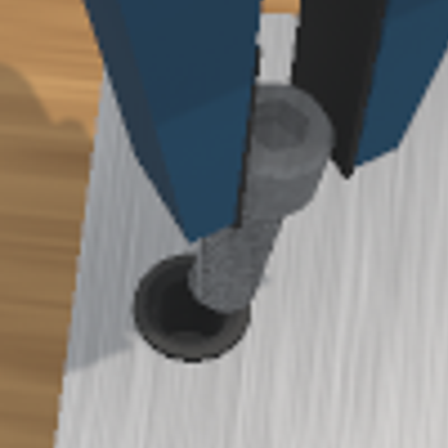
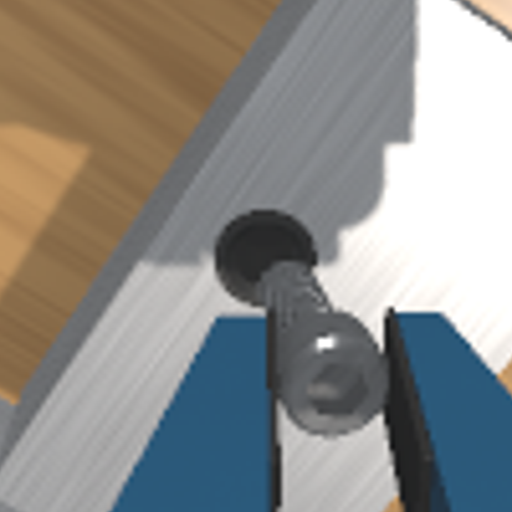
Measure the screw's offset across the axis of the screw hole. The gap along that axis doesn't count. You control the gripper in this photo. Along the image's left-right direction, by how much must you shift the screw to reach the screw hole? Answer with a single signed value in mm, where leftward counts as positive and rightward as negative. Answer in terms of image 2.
+2.7 mm

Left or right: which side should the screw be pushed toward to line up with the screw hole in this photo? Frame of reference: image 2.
left

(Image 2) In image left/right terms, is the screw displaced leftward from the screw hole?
No

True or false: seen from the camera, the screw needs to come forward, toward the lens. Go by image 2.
True

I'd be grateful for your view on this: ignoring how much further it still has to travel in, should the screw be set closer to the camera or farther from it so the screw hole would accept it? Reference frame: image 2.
closer

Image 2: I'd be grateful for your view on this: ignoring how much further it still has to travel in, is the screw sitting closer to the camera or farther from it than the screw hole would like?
farther

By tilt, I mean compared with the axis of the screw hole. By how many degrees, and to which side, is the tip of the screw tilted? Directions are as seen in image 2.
9.4° to the left

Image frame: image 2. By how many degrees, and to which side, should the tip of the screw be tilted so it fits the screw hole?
9.4° to the right

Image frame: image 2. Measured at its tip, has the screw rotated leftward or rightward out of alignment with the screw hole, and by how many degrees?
Leftward, 9.4°
